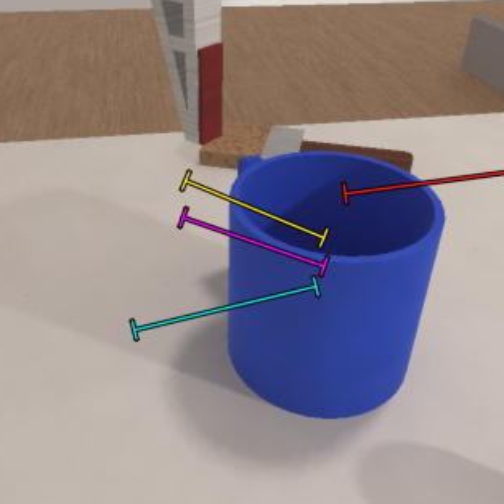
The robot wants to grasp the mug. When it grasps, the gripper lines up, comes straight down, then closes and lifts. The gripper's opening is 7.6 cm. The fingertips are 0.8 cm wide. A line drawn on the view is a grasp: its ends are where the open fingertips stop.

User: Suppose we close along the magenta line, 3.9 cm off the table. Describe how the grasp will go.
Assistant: It's held firmly, and lifts cleanly.
